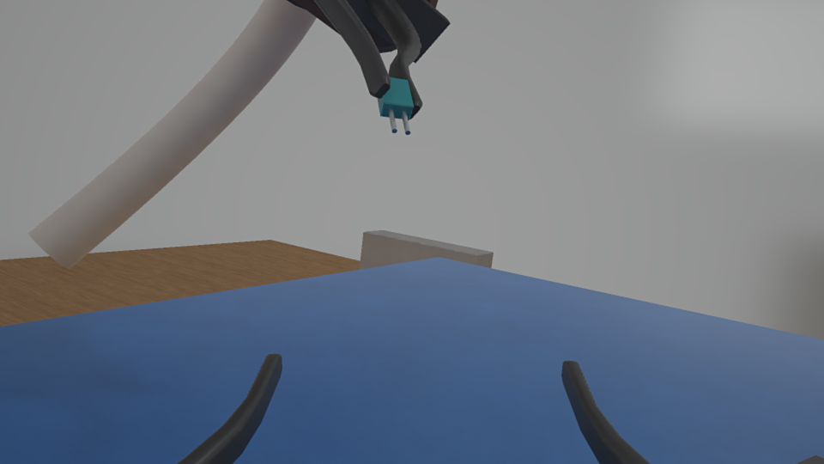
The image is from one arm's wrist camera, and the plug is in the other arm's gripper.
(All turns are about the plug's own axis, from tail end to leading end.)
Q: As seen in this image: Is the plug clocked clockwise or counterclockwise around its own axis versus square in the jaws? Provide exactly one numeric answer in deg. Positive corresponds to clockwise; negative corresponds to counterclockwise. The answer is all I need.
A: -28.6
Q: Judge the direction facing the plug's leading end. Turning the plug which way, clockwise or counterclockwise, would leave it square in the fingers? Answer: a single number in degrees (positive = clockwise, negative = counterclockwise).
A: 28.6
